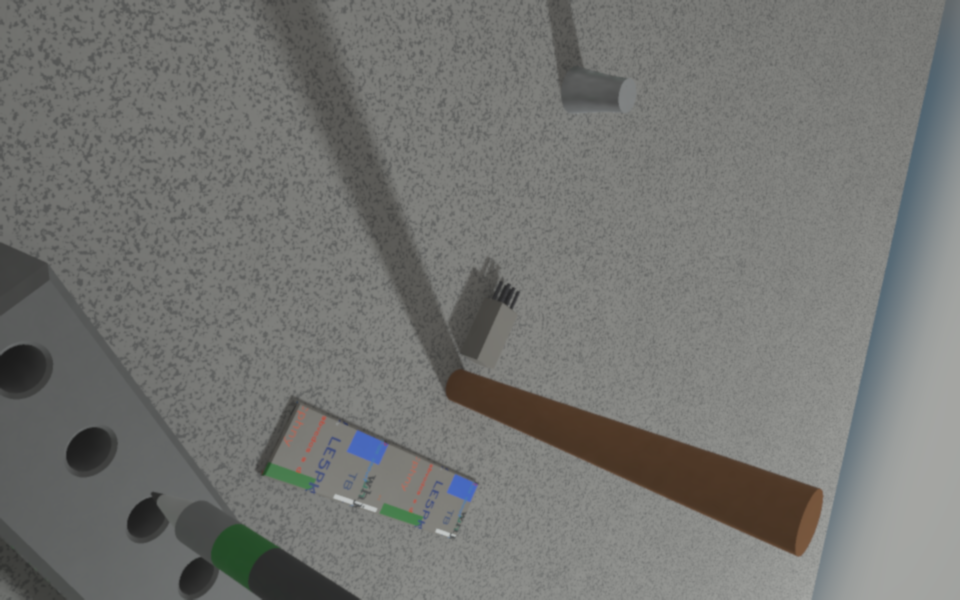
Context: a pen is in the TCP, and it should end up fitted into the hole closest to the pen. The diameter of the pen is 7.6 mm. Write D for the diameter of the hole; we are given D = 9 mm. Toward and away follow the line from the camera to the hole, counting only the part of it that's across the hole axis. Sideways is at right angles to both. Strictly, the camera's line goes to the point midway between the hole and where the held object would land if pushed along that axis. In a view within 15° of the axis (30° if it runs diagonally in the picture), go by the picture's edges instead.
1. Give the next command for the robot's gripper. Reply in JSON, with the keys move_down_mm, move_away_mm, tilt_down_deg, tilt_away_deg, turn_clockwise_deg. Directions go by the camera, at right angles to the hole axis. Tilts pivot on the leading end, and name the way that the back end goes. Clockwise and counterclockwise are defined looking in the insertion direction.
{"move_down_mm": -0.2, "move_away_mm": 0.1, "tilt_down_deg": 0, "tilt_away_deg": 0, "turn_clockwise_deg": 0}
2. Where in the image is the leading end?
[152, 493]
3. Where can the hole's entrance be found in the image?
[91, 450]
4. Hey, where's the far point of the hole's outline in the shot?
[107, 461]
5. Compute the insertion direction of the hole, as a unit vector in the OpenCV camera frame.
[-0.77, -0.24, 0.59]
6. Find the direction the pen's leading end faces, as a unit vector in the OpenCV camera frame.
[-0.77, -0.24, 0.59]
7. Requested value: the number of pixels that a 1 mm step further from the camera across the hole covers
4.4
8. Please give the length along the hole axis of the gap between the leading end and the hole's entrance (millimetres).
21.9
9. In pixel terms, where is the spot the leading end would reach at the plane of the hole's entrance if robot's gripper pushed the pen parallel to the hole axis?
[90, 451]
